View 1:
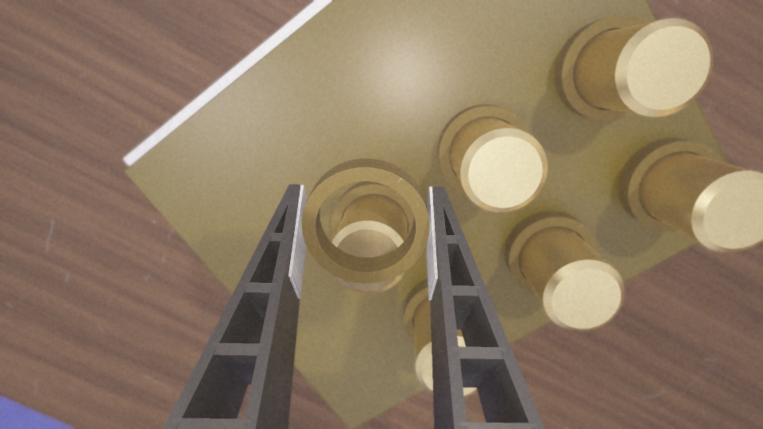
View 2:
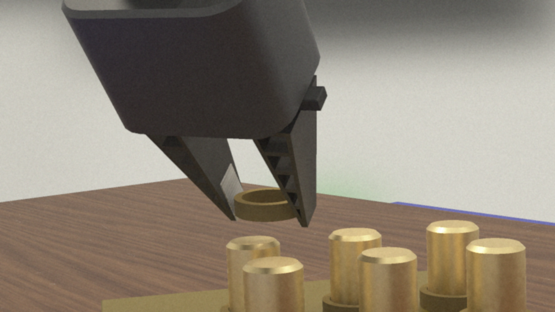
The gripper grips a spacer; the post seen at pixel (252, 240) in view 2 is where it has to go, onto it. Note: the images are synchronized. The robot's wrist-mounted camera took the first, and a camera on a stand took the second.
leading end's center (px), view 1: x=366, y=216
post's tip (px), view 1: x=367, y=260
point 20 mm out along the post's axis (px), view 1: x=361, y=292
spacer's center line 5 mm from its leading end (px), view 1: x=366, y=223
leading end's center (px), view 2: x=269, y=212
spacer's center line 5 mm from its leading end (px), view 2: x=268, y=202
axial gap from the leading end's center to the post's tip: 9.6 mm
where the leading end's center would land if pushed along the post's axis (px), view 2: x=270, y=233
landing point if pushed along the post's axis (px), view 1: x=369, y=205
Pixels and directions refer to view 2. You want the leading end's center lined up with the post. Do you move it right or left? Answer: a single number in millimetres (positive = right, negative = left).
-8.2
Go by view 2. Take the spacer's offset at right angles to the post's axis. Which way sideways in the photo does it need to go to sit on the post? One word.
left
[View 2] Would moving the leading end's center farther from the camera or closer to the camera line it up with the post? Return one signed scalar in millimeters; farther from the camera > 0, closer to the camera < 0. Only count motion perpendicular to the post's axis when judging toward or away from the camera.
-15.3
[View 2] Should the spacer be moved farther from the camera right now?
No
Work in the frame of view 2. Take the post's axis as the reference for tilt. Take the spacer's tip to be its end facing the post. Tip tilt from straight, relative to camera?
6° away from the camera.
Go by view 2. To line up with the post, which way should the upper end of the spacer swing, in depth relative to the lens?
Away from the lens
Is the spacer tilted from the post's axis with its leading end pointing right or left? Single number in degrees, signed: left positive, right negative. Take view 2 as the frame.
0
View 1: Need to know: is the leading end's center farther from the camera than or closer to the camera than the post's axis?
closer
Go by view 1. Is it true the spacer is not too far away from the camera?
Yes
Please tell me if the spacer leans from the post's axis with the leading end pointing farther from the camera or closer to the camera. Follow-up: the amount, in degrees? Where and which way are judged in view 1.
closer, 5°
